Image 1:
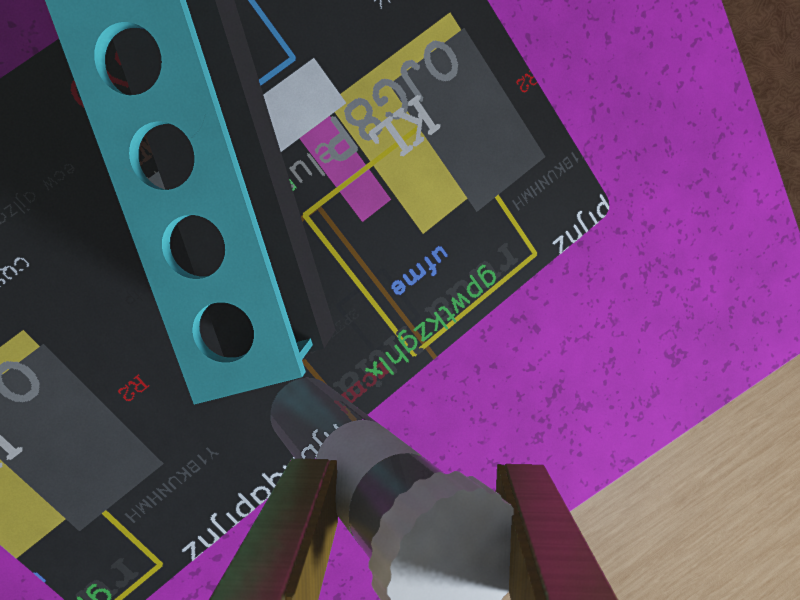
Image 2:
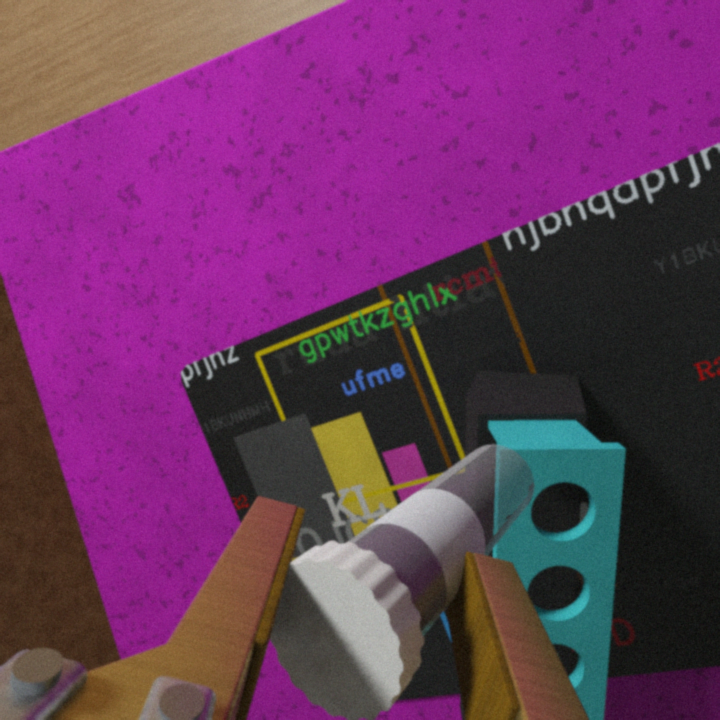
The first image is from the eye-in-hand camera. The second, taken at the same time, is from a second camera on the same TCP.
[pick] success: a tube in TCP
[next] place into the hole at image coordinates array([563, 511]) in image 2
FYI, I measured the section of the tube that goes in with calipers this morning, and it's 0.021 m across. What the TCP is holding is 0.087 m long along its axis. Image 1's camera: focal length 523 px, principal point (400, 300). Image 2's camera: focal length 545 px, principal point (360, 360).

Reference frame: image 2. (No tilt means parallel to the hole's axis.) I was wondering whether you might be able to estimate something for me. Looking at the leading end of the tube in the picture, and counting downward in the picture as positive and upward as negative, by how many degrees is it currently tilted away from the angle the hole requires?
+3°

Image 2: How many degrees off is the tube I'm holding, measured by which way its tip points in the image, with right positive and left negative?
29°

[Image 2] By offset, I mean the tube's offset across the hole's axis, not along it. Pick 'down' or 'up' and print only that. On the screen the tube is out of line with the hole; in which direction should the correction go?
down

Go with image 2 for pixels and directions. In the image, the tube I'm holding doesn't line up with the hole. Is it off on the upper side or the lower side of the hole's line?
upper

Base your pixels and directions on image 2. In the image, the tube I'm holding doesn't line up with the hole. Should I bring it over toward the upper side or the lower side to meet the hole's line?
lower

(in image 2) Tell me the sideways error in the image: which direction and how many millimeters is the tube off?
Left, 29.9 mm

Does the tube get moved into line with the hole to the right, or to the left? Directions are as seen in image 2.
right
